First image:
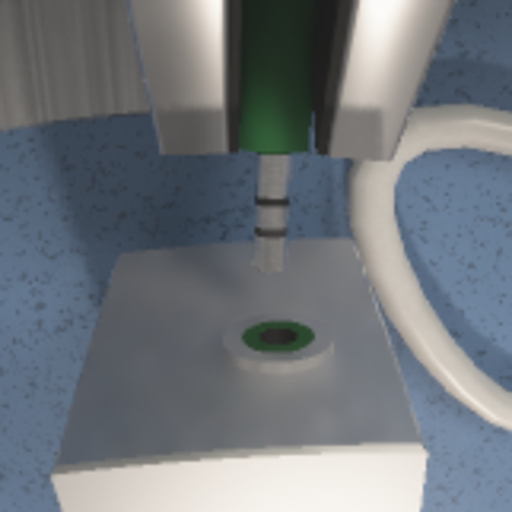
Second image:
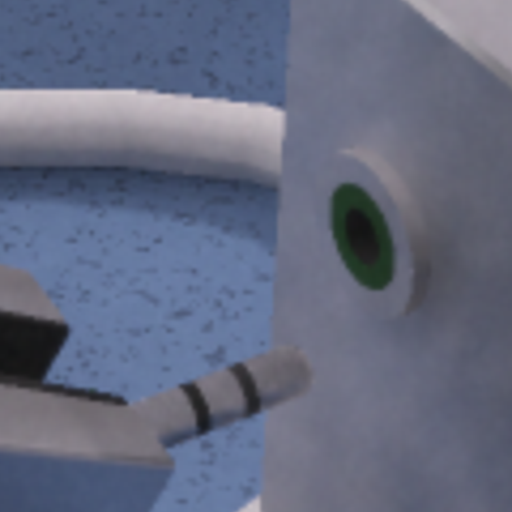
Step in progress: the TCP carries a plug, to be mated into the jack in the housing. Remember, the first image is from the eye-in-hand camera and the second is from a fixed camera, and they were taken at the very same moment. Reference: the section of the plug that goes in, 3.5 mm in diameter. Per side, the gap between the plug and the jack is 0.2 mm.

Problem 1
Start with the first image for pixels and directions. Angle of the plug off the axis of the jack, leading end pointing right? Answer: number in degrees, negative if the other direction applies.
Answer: -5
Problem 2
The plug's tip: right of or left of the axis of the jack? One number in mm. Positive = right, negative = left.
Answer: -0.5
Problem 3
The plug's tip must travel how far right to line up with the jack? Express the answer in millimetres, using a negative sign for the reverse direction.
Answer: 0.5
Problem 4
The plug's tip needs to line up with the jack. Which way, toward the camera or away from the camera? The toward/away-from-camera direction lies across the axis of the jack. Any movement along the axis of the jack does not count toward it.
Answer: toward
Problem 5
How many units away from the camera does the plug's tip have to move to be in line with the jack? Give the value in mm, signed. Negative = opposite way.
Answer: -8.7
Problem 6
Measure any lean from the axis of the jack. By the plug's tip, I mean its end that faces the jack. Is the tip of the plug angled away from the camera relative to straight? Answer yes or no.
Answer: no
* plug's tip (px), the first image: x=269, y=269
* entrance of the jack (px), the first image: x=278, y=336
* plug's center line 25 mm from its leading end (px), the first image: x=276, y=48
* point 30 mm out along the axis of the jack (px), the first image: x=260, y=49
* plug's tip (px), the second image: x=304, y=366
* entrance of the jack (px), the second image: x=362, y=236
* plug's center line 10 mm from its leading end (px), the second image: x=166, y=419
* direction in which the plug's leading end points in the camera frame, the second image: [0.86, -0.29, 0.42]
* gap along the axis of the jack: 4.1 mm
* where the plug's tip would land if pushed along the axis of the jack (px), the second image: x=356, y=345
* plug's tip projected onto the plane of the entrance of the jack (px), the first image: x=271, y=301
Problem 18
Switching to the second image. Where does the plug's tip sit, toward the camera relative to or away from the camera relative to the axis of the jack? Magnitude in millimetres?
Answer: away, 5.9 mm
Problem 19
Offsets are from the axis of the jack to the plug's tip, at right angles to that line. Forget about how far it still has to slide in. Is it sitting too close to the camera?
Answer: No
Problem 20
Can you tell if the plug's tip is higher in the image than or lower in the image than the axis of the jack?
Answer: lower
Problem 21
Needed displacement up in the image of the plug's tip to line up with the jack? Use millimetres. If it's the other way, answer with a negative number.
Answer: 6.5
